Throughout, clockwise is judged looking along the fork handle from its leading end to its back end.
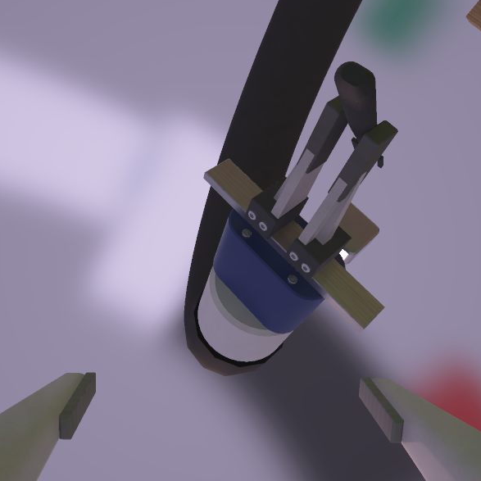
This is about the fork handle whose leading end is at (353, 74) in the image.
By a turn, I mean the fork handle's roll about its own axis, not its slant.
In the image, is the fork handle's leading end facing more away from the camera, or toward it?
toward
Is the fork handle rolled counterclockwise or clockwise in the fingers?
counterclockwise
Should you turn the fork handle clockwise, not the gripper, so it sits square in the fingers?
yes
